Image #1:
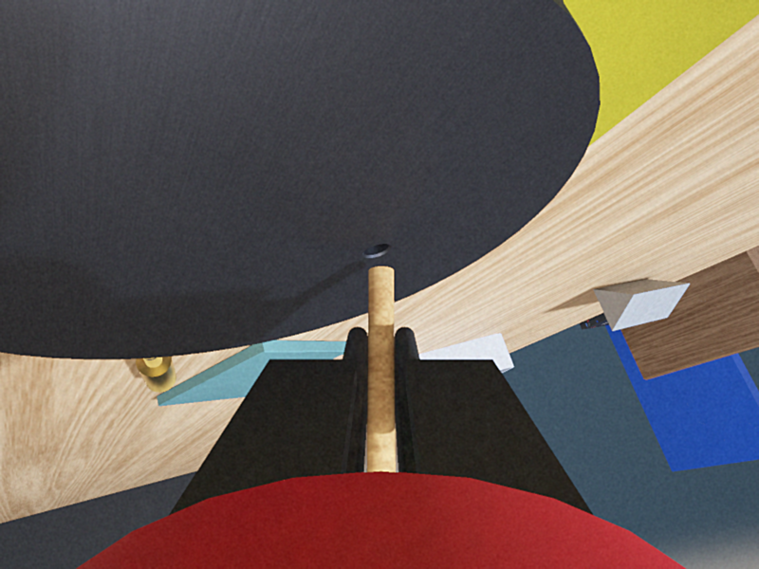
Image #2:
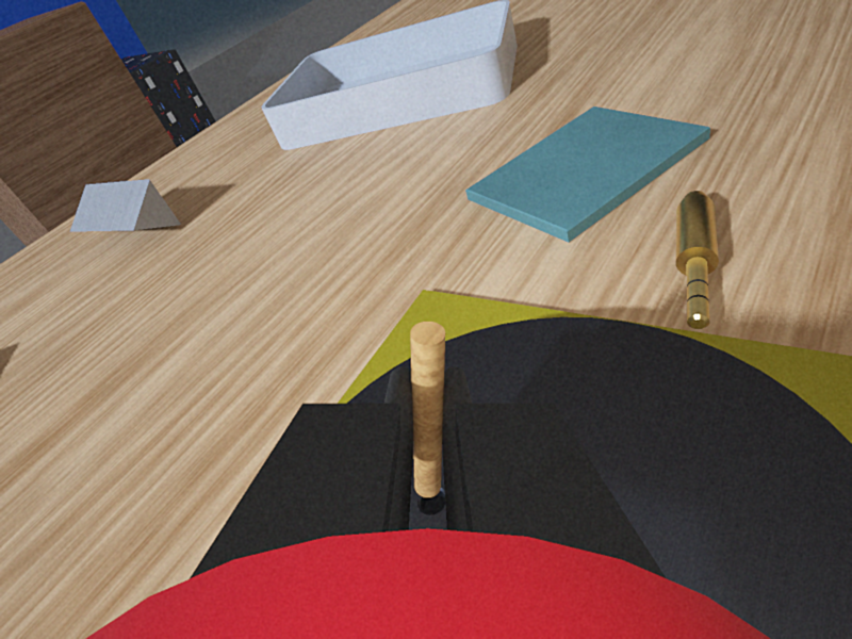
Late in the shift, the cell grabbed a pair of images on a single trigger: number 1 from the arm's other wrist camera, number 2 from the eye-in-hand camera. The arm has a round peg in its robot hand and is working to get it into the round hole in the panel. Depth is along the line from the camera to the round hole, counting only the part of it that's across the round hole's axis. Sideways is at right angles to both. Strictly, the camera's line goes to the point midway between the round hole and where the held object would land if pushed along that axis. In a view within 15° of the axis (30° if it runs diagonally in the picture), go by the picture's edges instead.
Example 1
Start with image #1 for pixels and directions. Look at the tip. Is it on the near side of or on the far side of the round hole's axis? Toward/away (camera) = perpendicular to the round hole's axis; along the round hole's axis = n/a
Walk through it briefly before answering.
Image #1: tip at (381, 270), round hole at (376, 251)
Image #2: tip at (427, 485), round hole at (432, 500)
Let g be the gap along the axis, d the offset away from image #1's camera, and s the offset to the right in image #1
s ≈ -0.5 mm
In image #1 it looks 5.2 mm out along the axis: 0.93 g + 0.38 d = 5.2
In image #2 it looks 3.5 mm out along the axis: 0.55 g + 0.79 d + 0.28 s = 3.5
Solving: g = 5.2 mm, d = 1.0 mm
So: Far side
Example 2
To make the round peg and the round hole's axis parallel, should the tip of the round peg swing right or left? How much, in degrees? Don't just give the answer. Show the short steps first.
Tip at (381, 270)
30 mm back along its center line: (381, 390)
If it were straight, that would be at (417, 384)
The difference has a component of 36.0 px left
At about 4.24 px/mm, that's 36.0 / 4.24 = 8.5 mm
Its tail end leans asin(8.5 / 30) = 16° that way, so its tip points right
So: Left, 16°
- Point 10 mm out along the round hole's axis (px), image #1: (388, 286)
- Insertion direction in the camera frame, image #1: [-0.28, -0.91, 0.31]
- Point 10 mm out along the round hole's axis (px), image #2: (420, 479)
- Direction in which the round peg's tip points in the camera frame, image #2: [0.00, 0.75, 0.66]
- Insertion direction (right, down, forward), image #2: [0.28, 0.71, 0.64]
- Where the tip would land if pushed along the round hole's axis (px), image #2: (433, 496)
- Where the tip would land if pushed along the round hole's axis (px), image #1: (375, 253)
